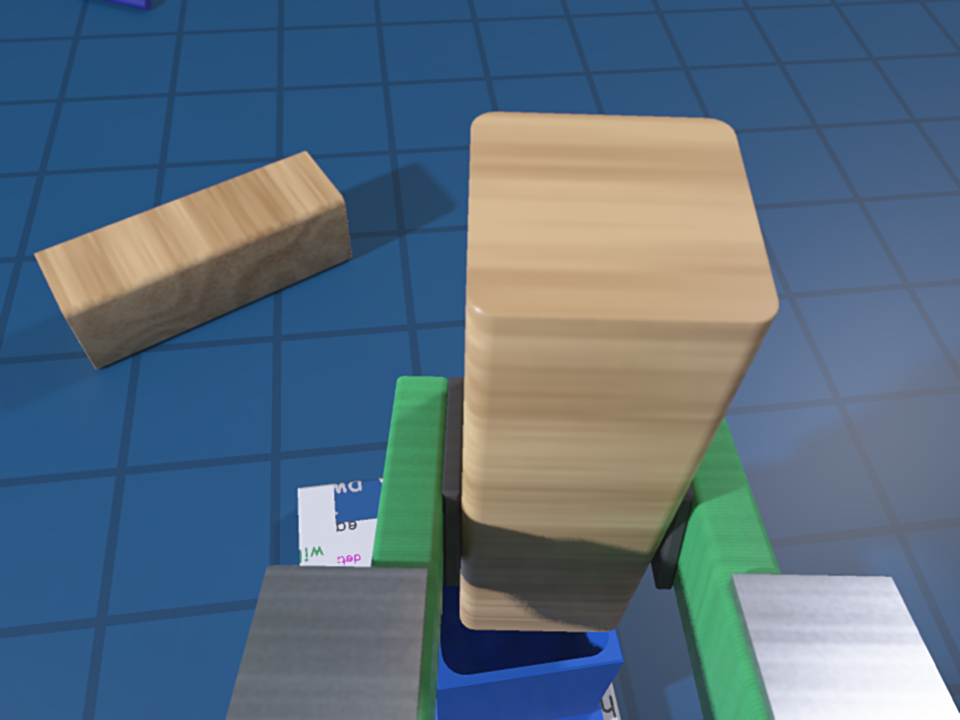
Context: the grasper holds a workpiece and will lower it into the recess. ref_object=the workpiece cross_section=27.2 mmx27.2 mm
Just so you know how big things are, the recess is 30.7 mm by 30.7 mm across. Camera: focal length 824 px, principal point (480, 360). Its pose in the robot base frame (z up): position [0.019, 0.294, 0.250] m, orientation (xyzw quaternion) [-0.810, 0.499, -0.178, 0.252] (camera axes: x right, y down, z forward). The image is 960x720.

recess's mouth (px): (515, 582)
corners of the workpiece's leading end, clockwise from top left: (463, 483), (608, 486), (621, 632), (459, 629)
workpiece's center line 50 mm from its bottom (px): (571, 401)
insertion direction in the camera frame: [-0.04, 0.59, 0.81]
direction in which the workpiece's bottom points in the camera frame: [-0.03, 0.58, 0.81]
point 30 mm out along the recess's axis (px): (528, 513)
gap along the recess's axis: 12.0 mm
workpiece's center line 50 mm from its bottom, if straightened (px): (574, 399)

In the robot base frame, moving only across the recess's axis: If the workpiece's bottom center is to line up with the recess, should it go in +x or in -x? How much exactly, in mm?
-x, 2.2 mm

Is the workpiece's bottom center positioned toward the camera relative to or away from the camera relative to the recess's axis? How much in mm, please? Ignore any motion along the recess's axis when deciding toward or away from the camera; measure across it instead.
away, 1.5 mm

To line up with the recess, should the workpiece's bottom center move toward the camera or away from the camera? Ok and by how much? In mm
toward, 1.5 mm

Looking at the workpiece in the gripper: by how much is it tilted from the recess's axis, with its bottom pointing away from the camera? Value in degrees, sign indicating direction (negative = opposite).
0

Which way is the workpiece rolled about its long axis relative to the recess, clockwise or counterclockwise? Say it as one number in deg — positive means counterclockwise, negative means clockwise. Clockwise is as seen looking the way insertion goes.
-9

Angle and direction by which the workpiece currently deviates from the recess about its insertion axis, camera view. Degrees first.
9° clockwise

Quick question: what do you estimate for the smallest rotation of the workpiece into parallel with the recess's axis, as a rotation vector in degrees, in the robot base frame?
[0, 0, 0]

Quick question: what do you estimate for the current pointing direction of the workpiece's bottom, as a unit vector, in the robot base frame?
[0.01, -0.01, -1.00]
